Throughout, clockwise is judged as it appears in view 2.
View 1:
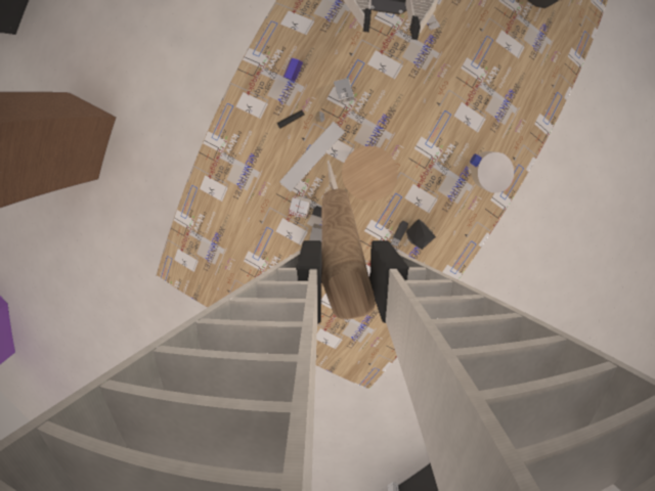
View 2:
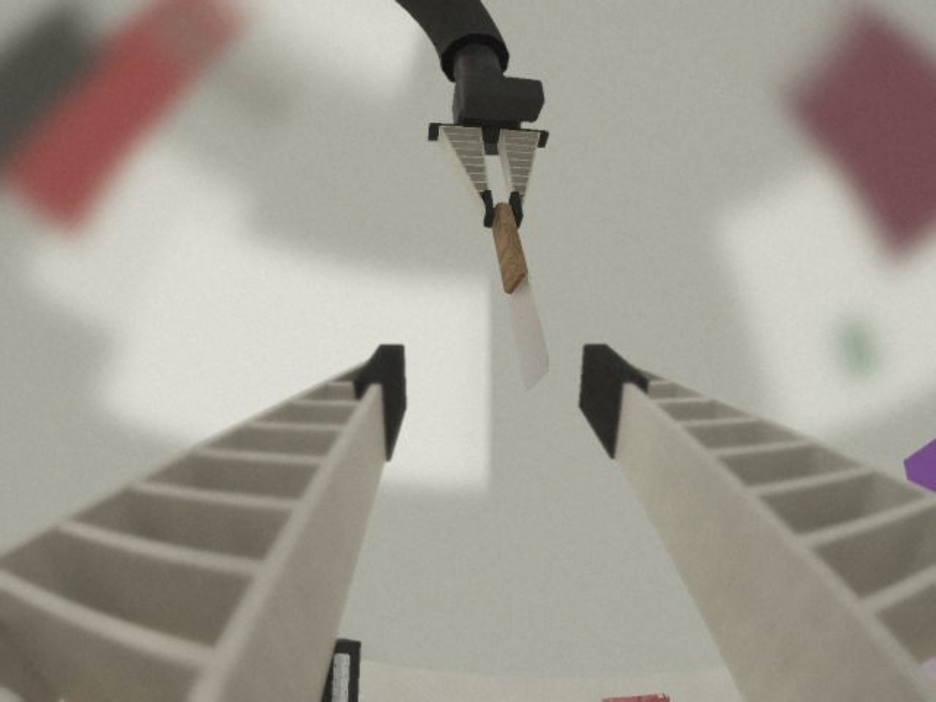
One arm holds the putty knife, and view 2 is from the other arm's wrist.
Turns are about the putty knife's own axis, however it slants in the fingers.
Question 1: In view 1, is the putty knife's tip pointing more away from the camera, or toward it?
Away

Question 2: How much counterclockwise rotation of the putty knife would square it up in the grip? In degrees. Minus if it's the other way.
+17

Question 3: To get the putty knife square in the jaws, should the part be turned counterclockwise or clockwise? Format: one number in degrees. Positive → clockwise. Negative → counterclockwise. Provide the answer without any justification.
-17
